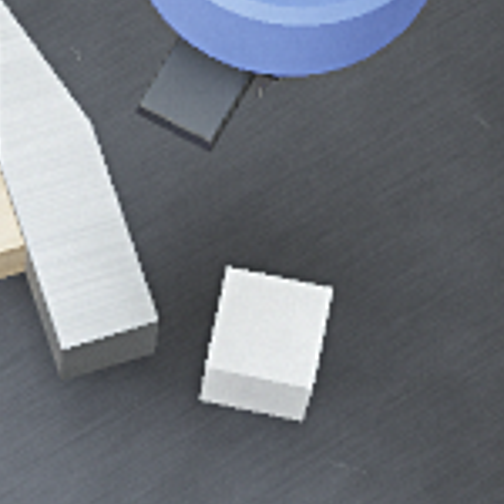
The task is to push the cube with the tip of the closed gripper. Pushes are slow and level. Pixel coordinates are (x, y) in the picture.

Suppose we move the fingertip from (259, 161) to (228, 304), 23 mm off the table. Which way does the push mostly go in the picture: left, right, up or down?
down

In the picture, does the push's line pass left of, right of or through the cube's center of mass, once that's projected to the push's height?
Left of it

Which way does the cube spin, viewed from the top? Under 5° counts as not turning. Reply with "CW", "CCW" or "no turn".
CCW
